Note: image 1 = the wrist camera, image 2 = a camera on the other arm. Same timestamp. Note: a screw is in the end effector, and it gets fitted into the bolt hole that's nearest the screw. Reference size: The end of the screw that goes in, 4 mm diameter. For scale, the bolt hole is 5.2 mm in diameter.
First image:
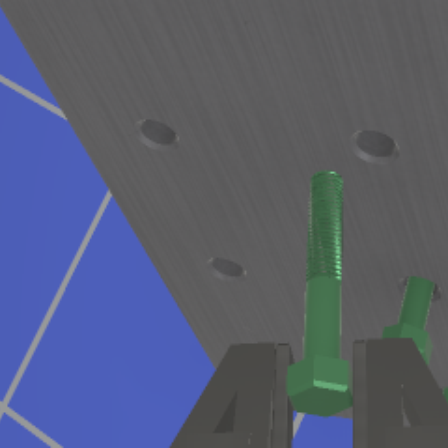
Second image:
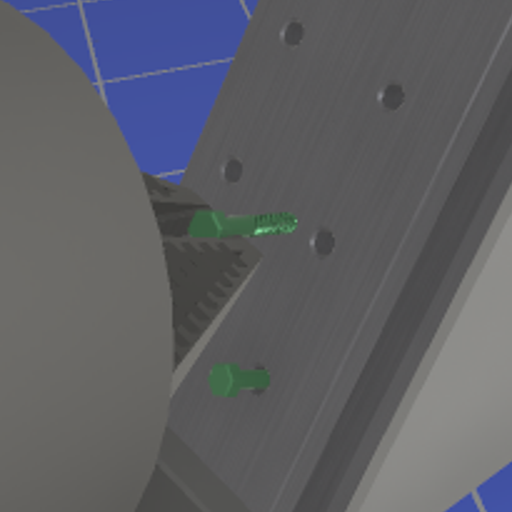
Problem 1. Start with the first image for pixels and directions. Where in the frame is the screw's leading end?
(326, 180)

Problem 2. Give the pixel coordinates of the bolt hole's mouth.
(374, 147)

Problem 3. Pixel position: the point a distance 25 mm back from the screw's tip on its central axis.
(321, 375)

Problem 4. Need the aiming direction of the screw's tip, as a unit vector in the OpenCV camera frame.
[0.00, -0.66, 0.75]

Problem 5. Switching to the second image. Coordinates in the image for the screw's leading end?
(289, 222)

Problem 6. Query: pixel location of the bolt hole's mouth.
(322, 242)

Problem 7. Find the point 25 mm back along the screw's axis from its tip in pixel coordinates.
(212, 229)

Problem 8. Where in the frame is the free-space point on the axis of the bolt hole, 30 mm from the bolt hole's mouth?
(205, 229)

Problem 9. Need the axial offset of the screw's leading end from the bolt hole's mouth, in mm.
6.5 mm

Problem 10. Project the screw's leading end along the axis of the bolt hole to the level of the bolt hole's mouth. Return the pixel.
(312, 225)

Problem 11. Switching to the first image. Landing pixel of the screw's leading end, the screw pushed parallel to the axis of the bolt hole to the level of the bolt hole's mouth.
(340, 138)

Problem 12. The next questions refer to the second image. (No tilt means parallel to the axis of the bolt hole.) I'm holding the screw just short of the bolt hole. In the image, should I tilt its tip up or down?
Down

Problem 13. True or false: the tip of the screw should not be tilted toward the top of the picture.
True

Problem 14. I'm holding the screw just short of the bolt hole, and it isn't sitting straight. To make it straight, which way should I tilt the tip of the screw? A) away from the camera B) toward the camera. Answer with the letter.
B

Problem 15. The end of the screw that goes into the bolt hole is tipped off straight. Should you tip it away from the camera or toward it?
toward

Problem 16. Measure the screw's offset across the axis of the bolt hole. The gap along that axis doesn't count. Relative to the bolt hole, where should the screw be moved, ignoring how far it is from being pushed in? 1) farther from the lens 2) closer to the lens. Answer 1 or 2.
2

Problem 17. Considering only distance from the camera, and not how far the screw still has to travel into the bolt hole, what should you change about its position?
Move it closer to the camera

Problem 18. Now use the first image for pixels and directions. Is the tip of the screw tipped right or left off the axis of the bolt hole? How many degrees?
left, 13°

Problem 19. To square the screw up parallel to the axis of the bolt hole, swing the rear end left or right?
left
